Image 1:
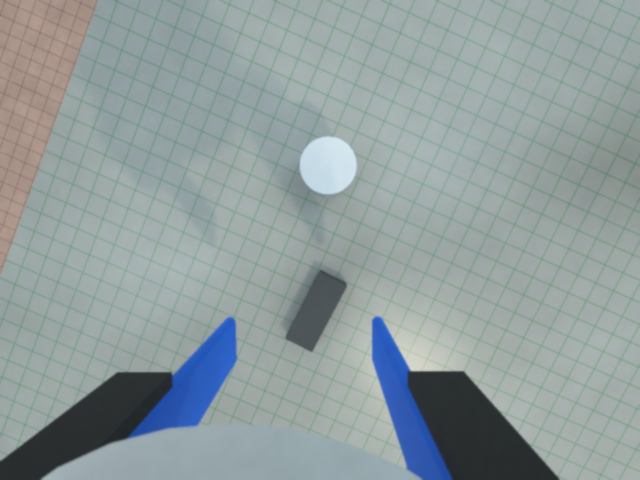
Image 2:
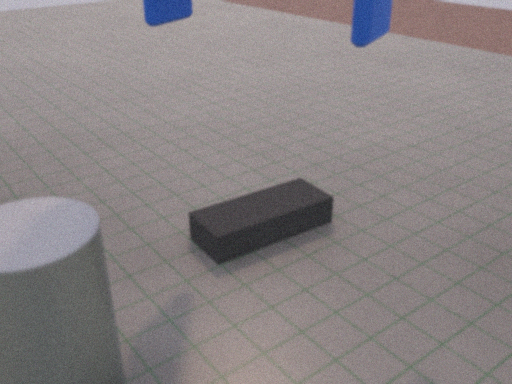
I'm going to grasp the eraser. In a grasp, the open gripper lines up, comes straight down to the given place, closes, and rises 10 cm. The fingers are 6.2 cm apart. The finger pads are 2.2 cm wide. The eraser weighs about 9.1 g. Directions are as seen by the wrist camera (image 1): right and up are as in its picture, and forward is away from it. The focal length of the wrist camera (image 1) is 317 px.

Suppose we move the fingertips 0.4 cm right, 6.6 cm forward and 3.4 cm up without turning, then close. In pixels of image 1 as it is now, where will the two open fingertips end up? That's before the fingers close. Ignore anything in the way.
[268, 257] and [360, 257]

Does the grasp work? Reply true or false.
false

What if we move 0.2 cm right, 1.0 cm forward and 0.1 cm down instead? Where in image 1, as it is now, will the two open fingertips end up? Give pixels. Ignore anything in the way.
[245, 335] and [371, 335]

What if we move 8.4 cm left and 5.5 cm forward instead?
[127, 312] and [224, 311]
